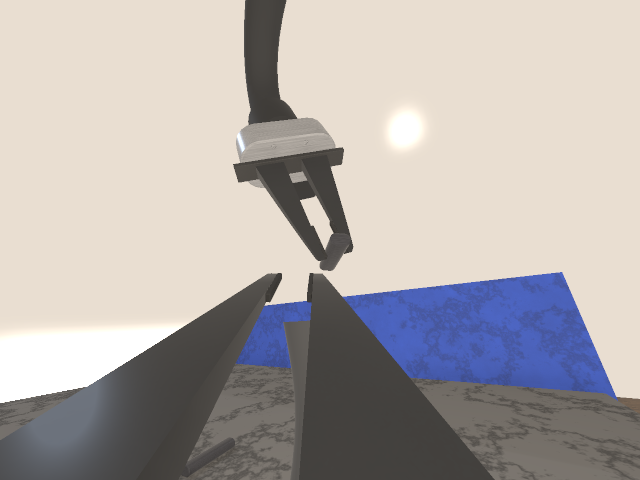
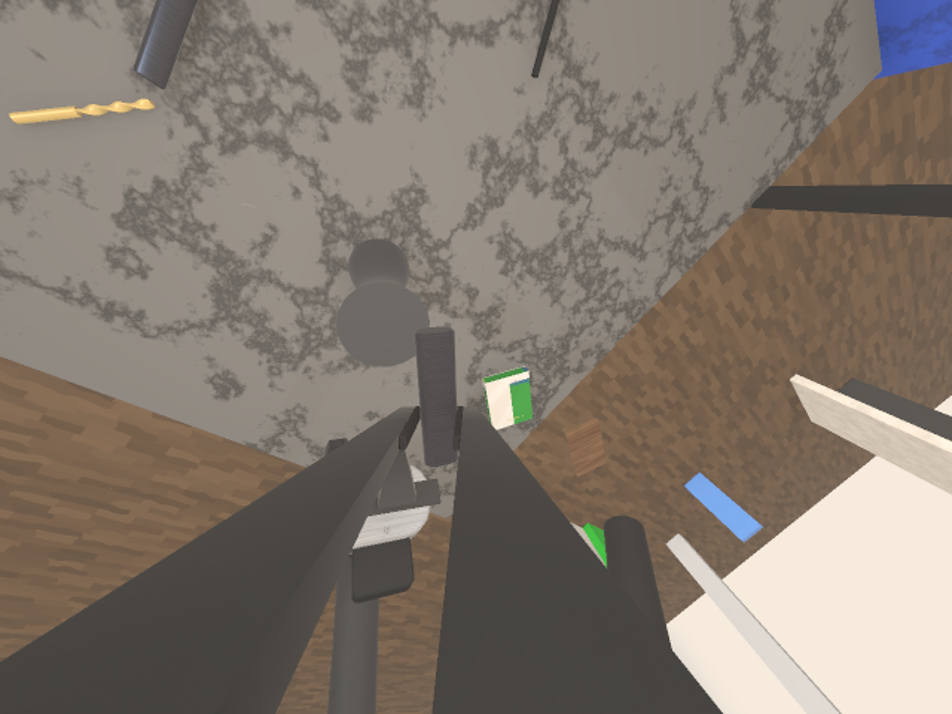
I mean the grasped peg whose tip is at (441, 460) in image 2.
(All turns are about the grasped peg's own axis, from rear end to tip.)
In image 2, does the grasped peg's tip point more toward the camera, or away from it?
away

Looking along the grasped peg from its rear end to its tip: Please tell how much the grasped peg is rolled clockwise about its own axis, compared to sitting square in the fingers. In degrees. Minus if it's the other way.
-19

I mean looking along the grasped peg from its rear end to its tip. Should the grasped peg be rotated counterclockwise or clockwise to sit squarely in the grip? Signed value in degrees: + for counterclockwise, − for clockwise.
-19

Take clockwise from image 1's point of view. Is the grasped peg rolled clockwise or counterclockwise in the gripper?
clockwise
